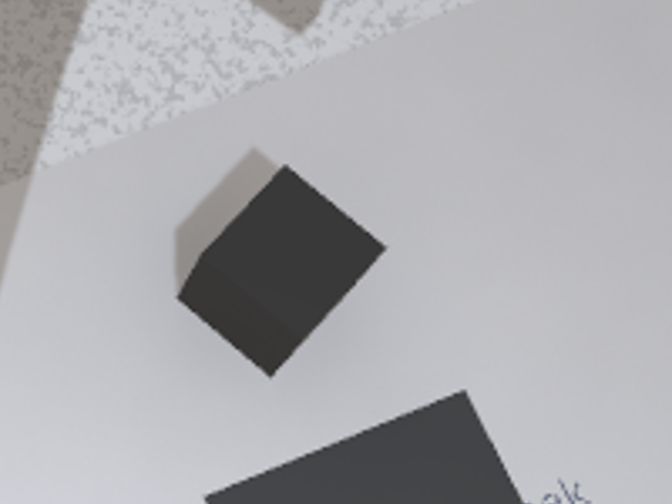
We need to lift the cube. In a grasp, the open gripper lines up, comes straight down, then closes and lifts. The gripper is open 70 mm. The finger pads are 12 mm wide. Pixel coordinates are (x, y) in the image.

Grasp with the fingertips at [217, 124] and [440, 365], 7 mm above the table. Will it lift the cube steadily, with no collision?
Yes
